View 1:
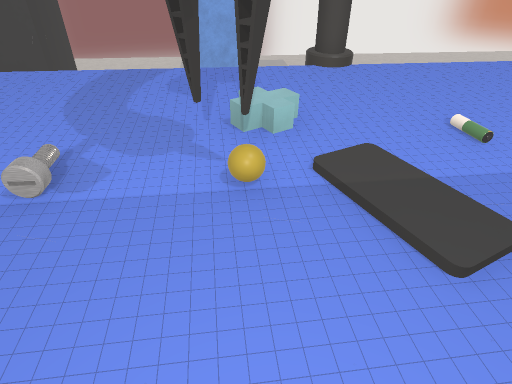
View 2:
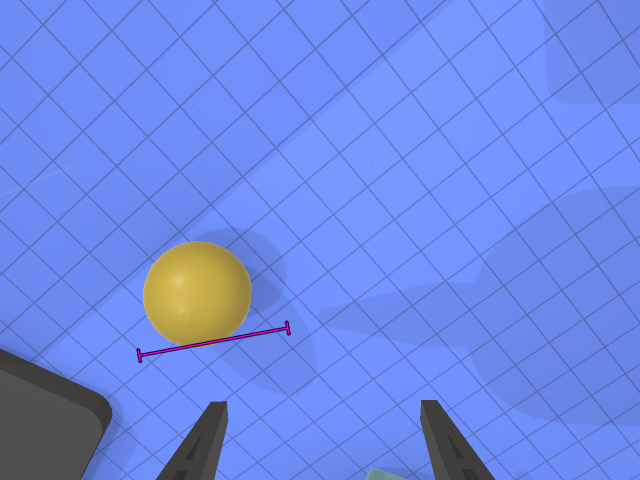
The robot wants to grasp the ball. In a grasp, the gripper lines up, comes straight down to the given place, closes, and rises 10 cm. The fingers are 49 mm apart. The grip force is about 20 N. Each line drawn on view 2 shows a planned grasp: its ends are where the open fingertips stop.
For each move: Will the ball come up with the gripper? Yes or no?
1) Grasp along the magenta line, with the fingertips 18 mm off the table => No
